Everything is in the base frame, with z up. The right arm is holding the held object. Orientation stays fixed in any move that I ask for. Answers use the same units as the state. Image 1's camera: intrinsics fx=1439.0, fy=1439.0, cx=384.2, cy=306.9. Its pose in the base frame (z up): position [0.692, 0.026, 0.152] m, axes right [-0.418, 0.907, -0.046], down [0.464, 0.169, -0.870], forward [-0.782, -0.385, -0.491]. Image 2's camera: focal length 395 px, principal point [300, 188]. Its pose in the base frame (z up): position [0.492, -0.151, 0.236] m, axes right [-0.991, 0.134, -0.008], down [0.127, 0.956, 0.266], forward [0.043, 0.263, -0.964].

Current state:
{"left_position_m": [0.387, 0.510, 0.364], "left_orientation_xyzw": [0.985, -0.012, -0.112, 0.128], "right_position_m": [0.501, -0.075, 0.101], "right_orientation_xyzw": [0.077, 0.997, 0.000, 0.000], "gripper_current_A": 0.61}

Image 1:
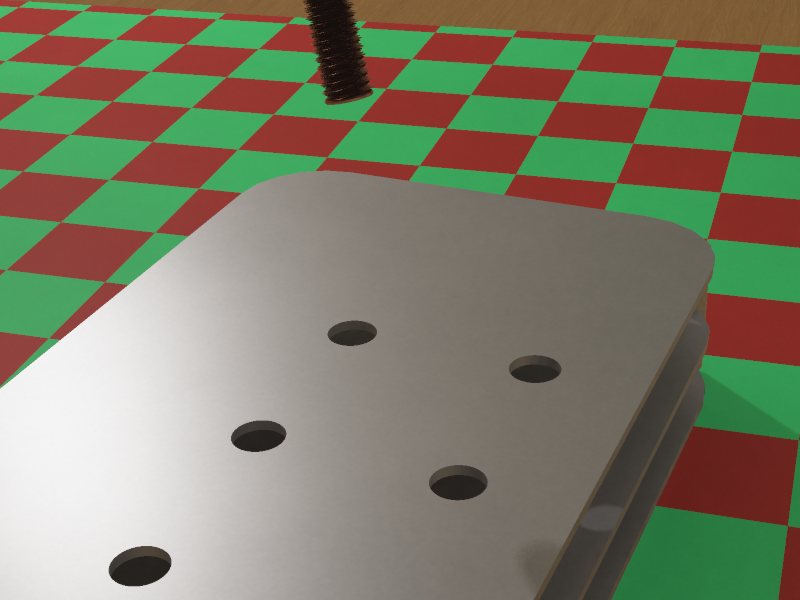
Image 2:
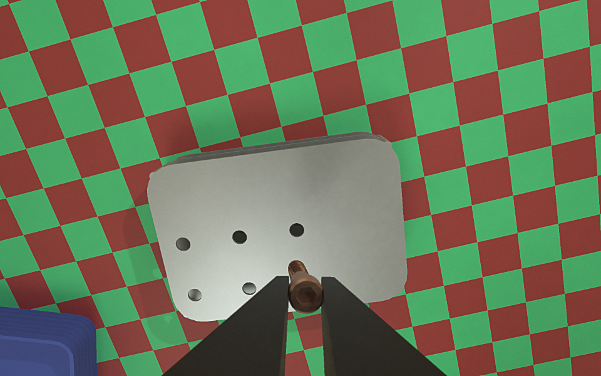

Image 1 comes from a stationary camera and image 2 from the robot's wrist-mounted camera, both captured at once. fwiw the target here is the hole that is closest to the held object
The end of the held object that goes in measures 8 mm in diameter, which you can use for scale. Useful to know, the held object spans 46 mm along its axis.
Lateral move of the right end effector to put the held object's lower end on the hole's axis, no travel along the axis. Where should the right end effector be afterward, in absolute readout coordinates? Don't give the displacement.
[0.501, -0.077, 0.101]
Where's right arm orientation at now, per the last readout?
[0.077, 0.997, 0.000, 0.000]
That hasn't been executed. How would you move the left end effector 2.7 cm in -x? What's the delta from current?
[-0.027, 0.000, 0.000]
